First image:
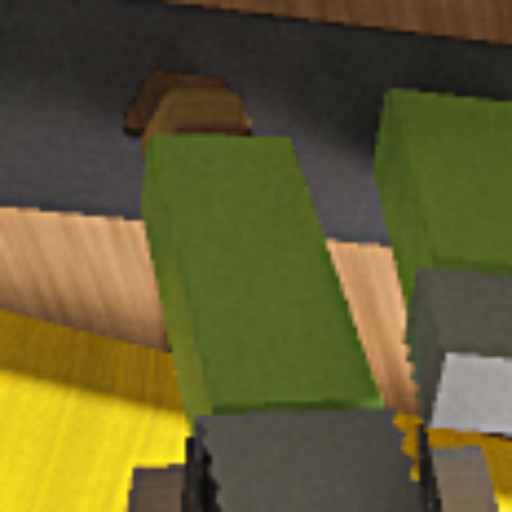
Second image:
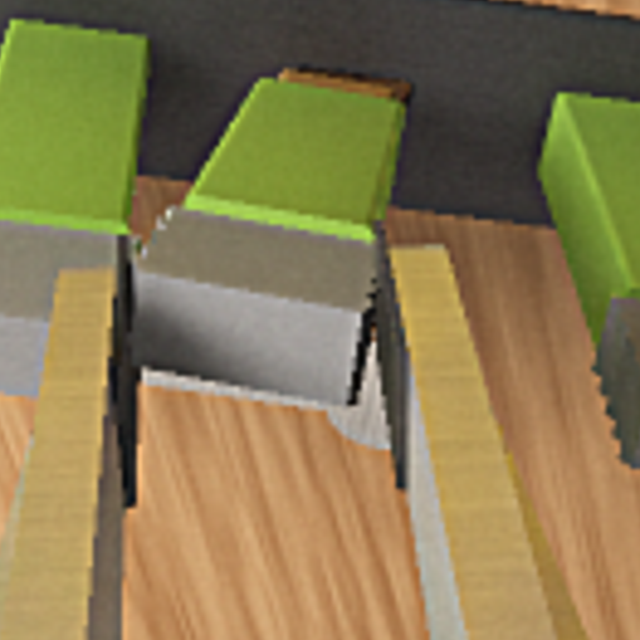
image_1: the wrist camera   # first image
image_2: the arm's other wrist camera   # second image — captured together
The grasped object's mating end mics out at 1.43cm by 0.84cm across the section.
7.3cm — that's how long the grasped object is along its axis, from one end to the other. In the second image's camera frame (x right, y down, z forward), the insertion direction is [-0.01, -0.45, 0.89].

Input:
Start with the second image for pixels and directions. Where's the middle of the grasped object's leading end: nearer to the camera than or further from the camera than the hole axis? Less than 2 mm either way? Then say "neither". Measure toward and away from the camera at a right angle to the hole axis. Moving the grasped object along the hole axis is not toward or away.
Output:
neither
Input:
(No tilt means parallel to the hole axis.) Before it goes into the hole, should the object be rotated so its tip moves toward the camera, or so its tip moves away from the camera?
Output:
It should be rotated so its tip moves toward the camera.
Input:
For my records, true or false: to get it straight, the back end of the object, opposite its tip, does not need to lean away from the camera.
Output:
False
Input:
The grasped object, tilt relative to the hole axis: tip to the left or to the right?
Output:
right
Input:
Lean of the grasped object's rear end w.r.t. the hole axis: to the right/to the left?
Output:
left
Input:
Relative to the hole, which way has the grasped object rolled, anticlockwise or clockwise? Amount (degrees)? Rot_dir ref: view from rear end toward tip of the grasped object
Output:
anticlockwise, 1 deg
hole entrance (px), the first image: [184, 108]
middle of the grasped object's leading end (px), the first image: [198, 118]
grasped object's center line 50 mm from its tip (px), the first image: [277, 395]
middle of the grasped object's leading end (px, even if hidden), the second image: [335, 111]
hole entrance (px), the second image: [348, 108]
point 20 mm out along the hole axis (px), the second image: [357, 186]
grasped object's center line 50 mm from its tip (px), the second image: [280, 246]
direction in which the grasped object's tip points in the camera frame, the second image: [0.14, -0.26, 0.96]
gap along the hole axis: 2 mm
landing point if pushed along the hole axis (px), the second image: [334, 104]
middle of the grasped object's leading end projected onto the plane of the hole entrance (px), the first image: [198, 112]
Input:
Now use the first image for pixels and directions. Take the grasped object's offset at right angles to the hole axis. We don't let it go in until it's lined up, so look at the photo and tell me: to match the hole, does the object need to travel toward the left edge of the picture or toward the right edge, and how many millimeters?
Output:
Toward the left edge, 2 mm
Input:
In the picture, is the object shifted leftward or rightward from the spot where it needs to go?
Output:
It's shifted rightward.
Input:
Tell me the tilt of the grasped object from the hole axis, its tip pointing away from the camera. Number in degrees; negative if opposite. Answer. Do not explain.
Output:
-11
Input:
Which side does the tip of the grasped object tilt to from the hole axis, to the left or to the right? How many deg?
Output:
left, 9 deg
